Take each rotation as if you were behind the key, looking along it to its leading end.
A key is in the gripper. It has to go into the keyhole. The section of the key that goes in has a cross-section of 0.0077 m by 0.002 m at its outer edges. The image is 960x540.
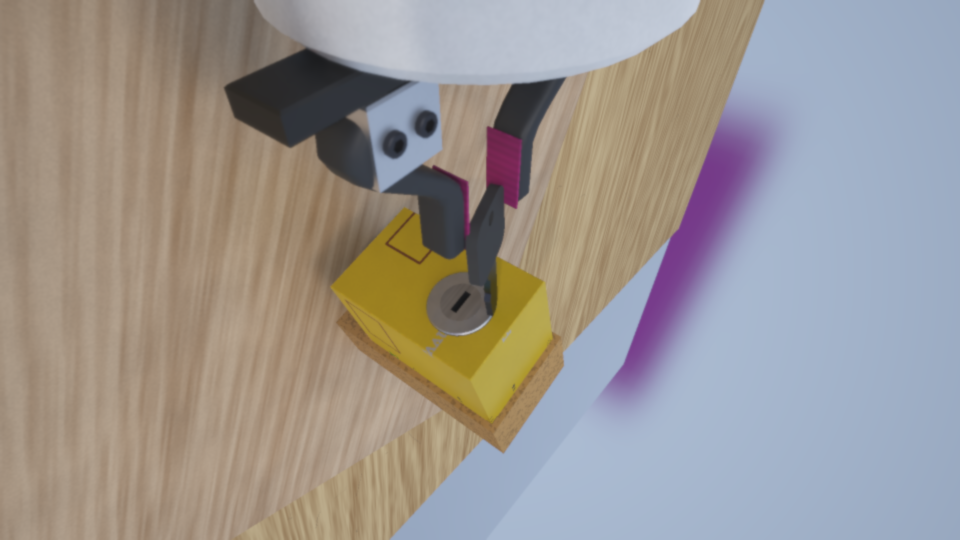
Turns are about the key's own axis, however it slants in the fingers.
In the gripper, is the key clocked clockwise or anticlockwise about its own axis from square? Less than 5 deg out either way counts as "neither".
anticlockwise

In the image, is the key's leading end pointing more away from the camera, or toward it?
away
